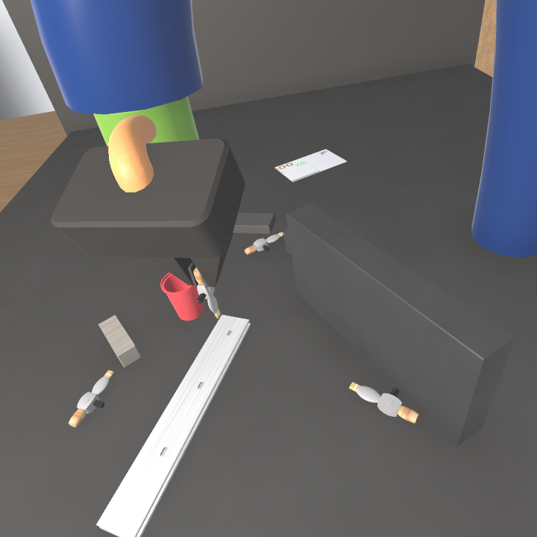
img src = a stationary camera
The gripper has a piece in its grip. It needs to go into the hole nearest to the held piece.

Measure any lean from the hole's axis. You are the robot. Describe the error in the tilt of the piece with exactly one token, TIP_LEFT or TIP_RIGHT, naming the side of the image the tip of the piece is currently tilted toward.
TIP_RIGHT
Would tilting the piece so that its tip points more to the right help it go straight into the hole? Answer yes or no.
no
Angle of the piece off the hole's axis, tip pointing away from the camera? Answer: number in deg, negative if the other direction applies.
-3
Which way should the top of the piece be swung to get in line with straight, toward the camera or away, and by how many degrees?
Toward the camera, 3°
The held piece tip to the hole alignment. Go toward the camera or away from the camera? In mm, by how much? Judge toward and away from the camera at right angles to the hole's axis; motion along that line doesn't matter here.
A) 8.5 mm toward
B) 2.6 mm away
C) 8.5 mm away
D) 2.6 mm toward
B
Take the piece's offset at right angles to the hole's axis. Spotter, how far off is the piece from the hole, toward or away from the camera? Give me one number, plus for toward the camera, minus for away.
+2.6 mm
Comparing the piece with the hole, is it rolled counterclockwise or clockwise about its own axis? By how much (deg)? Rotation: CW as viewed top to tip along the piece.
Unclear from this view: probably between 15 degrees clockwise and 32 degrees counterclockwise. I'd look again from closer, or from another side.
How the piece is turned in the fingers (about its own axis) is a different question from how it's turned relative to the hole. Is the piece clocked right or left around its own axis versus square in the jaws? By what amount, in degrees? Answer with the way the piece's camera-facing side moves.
Hard to tell from this view: somewhere between 34 degrees left and 13 degrees right. I'd look again from closer, or from another side.
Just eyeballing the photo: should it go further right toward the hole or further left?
It should go further right.
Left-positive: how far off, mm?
4.5 mm
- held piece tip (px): (218, 315)
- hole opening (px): (229, 332)
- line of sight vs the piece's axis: 50 degrees
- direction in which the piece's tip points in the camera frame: [0.24, 0.76, 0.60]
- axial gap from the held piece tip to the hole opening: 25.3 mm
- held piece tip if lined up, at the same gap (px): (223, 311)
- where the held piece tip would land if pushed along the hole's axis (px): (225, 336)
